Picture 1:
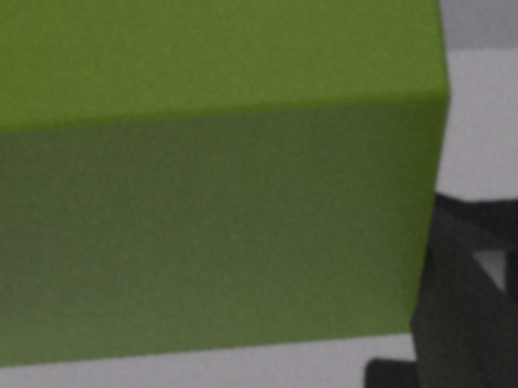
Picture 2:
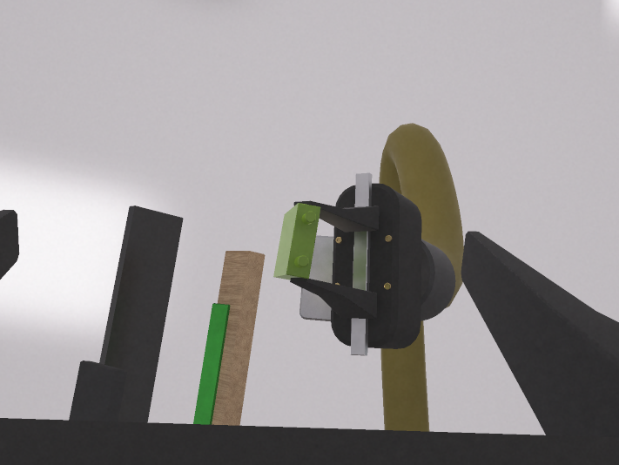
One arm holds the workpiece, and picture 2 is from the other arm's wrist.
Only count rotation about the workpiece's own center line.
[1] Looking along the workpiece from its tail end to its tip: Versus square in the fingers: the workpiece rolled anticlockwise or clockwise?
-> Anticlockwise
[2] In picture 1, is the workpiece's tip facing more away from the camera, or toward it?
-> Away
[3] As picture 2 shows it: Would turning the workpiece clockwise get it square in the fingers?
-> No
